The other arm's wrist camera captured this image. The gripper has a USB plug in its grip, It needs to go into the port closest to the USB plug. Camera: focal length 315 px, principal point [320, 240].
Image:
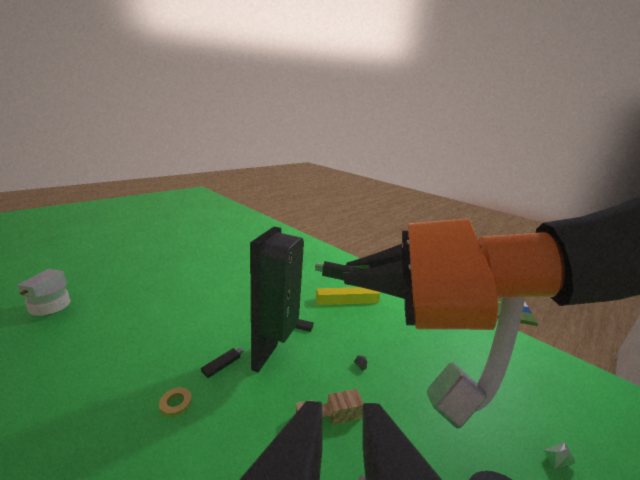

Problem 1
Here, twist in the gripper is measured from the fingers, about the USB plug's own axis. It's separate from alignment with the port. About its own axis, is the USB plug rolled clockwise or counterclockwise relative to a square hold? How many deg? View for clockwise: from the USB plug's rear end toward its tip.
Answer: Can't tell exactly from this view: somewhere between 2° clockwise and 47° counterclockwise. A closer look or another angle would help.
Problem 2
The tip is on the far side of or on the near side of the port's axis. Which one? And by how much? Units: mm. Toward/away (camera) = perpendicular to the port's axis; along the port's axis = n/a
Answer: Unclear from this view: somewhere between 7 mm to the near side and 4 mm to the far side. I'd look again from closer, or from another side.
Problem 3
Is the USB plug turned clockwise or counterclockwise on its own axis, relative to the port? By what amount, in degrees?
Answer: Can't tell exactly from this view: probably between 14° clockwise and 34° counterclockwise. A closer look or another angle would help.
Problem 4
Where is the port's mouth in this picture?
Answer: [290, 257]
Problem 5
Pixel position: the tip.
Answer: [315, 266]
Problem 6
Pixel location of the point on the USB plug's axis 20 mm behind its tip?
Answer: [337, 271]
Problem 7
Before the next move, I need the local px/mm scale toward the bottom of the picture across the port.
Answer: 1.1
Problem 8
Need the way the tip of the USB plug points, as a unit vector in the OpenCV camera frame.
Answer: [-0.98, -0.20, 0.10]
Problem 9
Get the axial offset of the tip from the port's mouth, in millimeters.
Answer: 26 mm
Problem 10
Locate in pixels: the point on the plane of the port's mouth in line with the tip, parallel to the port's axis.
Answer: [288, 260]
